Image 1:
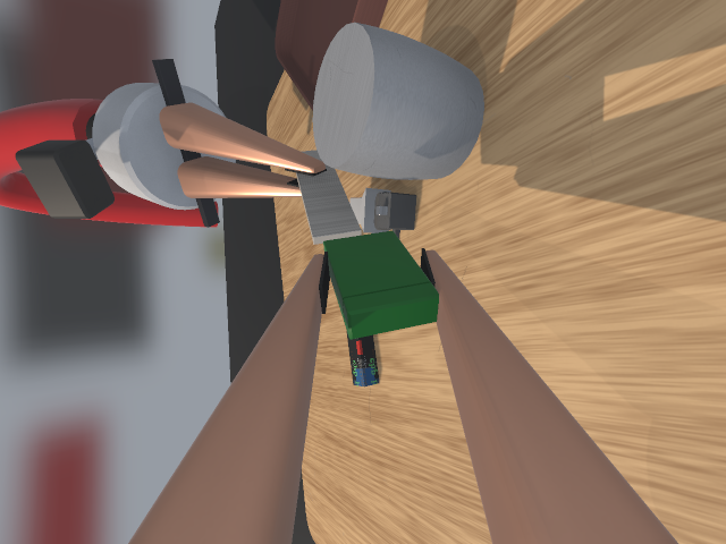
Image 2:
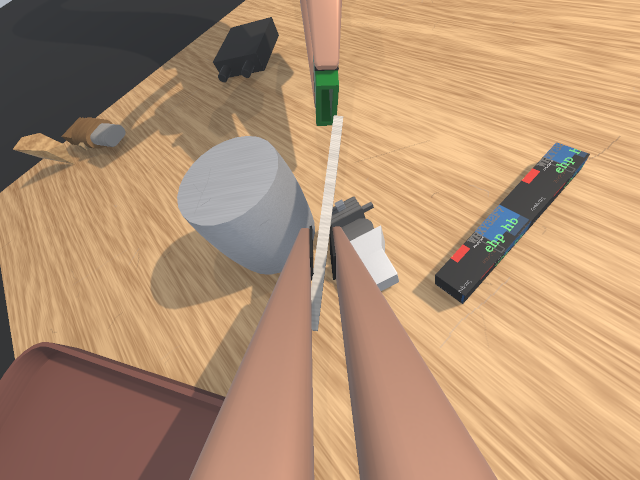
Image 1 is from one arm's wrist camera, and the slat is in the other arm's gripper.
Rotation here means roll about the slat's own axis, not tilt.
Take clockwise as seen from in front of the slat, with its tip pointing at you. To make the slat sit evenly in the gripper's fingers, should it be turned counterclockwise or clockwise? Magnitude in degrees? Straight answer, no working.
0 degrees

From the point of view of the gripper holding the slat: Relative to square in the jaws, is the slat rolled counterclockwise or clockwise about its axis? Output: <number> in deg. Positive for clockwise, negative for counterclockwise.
0

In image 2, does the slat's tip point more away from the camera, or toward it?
Away
